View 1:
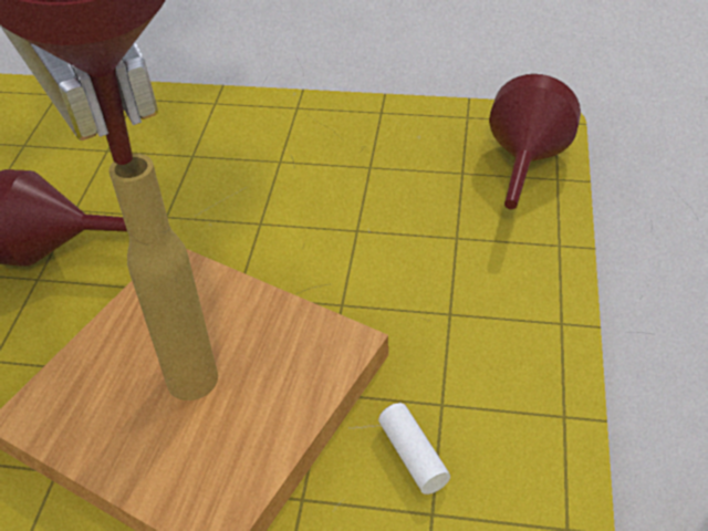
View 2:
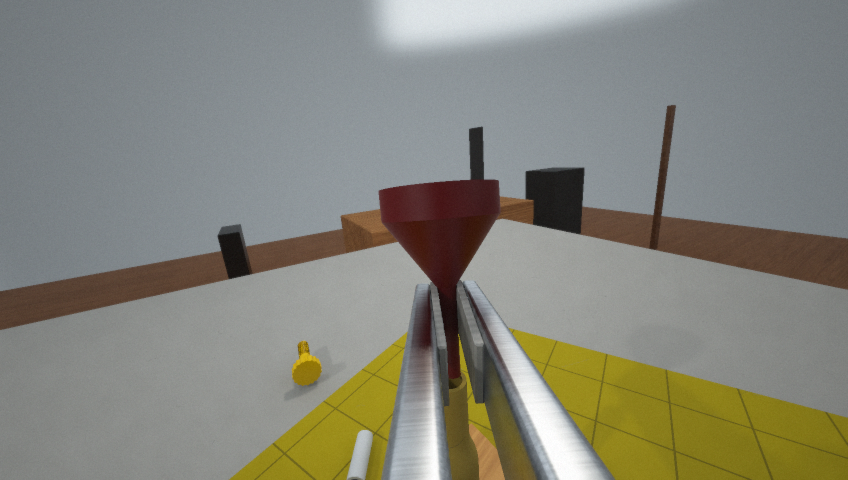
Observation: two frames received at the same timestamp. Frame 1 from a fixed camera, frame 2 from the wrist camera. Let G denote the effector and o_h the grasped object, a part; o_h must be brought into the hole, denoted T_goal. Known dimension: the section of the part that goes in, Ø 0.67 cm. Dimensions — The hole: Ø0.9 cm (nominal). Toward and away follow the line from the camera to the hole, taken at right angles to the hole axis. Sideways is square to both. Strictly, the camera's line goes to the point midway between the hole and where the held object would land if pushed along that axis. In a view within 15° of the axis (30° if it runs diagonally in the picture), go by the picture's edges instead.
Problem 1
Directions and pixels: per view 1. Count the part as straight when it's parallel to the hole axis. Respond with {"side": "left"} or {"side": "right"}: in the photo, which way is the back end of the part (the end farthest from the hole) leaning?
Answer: {"side": "right"}

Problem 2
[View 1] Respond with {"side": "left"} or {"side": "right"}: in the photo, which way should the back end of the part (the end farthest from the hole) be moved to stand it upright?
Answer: {"side": "left"}

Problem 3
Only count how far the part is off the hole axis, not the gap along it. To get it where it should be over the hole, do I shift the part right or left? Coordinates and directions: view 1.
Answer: right

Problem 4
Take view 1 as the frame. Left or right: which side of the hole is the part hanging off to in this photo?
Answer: left

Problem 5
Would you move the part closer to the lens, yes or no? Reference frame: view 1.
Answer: Yes

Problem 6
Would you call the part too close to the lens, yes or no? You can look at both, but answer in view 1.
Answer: No

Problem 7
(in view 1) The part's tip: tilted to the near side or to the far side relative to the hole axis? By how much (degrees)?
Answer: Far side, 10 degrees

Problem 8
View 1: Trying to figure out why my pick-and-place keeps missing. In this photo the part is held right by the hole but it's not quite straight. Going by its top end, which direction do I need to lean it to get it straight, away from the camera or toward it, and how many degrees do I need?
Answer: Away from the camera, 10°
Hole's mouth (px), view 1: (131, 167)
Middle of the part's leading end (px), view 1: (122, 157)
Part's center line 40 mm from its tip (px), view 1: (93, 40)
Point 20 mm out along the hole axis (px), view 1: (113, 106)
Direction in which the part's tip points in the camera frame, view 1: [-0.05, 0.57, 0.82]
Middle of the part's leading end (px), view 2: (453, 374)
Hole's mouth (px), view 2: (449, 379)
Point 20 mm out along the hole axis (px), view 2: (446, 330)
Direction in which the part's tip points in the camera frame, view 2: [0.08, 0.99, 0.09]
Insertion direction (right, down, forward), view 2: [0.07, 0.96, 0.26]
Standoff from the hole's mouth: 3.1 mm
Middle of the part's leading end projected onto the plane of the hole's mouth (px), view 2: (453, 381)
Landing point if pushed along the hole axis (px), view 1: (125, 166)
